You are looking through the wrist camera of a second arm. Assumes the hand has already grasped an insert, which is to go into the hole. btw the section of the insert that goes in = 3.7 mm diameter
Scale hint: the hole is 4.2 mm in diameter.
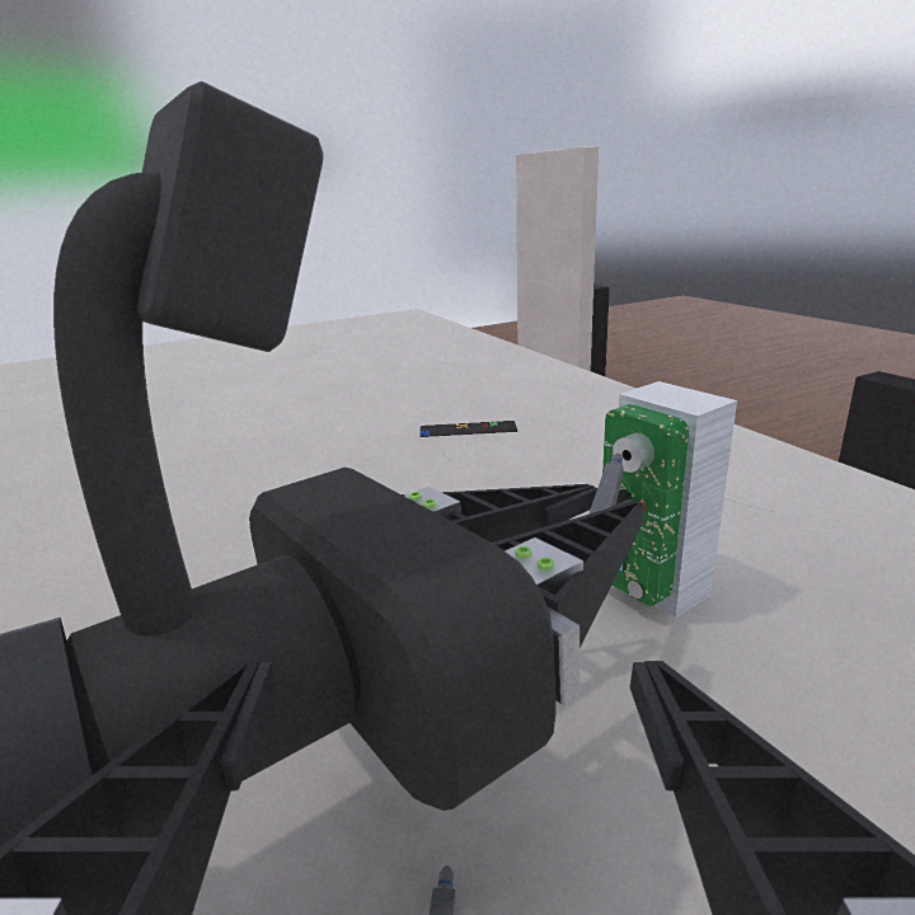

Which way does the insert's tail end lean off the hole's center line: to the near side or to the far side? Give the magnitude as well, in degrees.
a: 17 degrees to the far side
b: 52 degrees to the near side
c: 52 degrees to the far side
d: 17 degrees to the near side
d
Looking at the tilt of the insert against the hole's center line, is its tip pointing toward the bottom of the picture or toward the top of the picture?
Up
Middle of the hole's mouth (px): (626, 455)
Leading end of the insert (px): (618, 455)
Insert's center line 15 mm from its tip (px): (610, 483)
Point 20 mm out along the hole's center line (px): (587, 471)
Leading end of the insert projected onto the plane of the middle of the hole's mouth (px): (625, 452)
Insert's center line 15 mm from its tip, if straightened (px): (588, 467)
